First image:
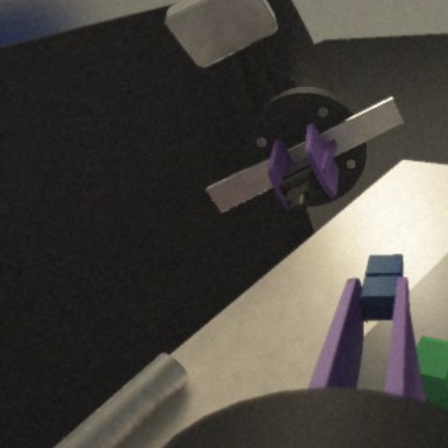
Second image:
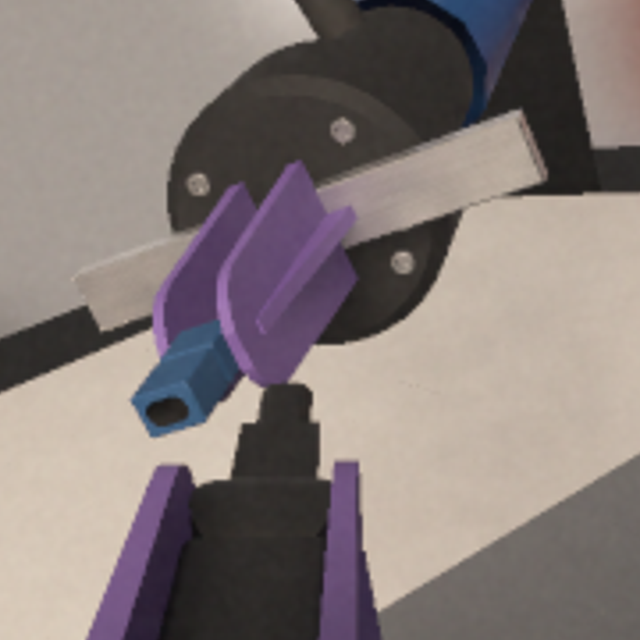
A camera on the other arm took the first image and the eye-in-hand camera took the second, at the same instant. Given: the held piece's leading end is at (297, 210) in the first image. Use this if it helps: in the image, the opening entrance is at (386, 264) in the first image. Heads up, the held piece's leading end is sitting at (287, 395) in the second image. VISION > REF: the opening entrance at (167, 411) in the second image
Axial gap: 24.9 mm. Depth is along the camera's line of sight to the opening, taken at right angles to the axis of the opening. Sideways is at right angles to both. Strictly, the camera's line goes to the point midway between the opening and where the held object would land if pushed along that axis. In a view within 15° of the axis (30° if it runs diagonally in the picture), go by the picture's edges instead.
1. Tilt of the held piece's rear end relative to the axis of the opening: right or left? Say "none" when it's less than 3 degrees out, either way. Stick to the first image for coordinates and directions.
left
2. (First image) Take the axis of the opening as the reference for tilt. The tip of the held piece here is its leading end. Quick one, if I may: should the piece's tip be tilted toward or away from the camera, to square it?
Away
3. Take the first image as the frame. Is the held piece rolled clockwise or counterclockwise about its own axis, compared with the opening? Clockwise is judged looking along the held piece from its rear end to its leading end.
clockwise
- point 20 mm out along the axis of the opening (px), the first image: (391, 234)
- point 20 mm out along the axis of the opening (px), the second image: (115, 487)
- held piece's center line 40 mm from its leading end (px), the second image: (255, 604)
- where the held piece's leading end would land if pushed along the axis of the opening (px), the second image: (334, 306)
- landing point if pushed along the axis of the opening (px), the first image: (276, 244)
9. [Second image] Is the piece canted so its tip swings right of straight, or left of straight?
Left
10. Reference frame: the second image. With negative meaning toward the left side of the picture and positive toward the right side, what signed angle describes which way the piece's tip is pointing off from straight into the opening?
-9°
